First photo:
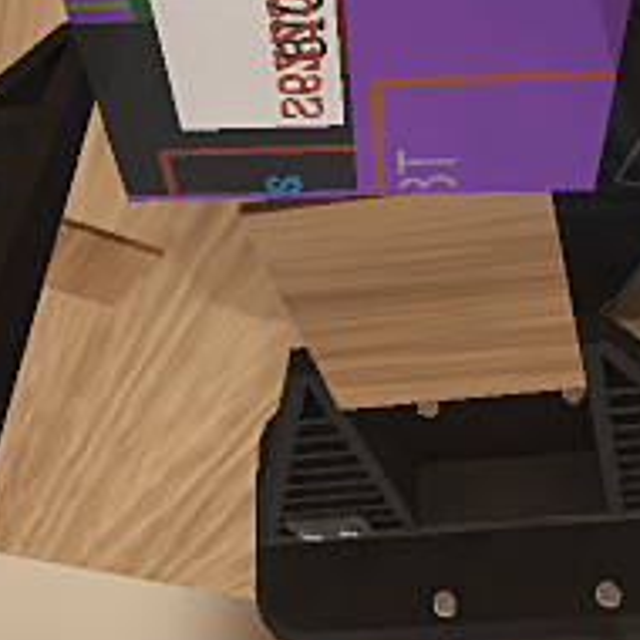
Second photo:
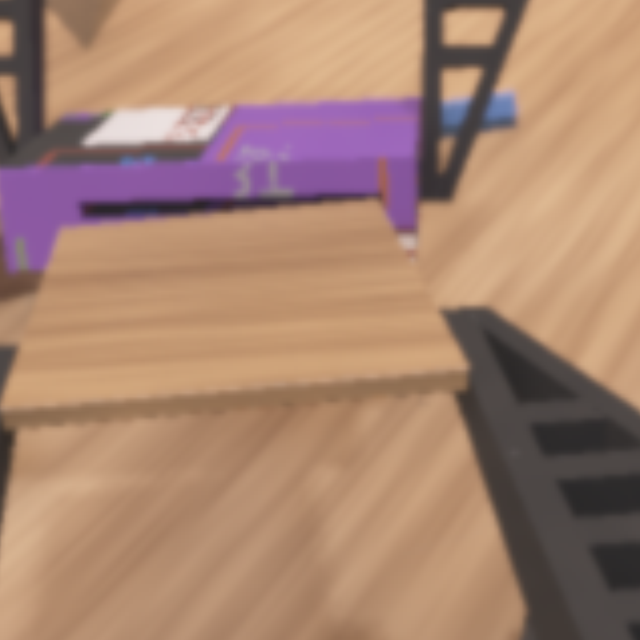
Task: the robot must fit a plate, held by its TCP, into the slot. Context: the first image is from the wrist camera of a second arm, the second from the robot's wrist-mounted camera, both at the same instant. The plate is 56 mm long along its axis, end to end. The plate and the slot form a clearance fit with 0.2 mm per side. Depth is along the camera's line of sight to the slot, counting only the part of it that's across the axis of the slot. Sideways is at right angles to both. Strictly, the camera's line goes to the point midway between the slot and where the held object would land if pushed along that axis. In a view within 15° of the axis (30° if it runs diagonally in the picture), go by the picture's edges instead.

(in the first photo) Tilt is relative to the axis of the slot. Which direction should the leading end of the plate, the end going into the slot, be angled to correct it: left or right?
right
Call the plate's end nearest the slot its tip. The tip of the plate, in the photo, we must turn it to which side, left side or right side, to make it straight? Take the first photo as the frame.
right
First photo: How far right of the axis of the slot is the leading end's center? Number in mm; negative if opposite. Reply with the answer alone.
0.0
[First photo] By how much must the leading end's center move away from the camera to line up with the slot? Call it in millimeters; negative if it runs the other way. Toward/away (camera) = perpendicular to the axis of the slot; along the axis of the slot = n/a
0.0
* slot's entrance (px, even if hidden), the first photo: [386, 156]
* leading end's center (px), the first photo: [387, 188]
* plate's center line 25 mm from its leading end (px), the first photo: [424, 292]
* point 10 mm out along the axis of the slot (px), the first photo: [388, 203]
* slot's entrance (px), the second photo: [227, 206]
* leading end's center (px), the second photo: [219, 221]
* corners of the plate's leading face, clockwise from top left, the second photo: [60, 227], [377, 198], [378, 215], [62, 244]
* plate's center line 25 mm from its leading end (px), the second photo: [224, 284]
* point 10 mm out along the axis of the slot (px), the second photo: [215, 229]
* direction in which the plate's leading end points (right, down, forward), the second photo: [-0.01, -0.37, 0.93]
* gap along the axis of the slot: 6.8 mm
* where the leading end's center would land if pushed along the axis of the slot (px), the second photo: [227, 206]
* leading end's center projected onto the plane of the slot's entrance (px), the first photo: [386, 156]
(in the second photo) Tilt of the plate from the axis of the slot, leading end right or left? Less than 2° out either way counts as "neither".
left
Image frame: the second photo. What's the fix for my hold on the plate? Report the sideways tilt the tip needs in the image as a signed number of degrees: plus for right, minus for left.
9°
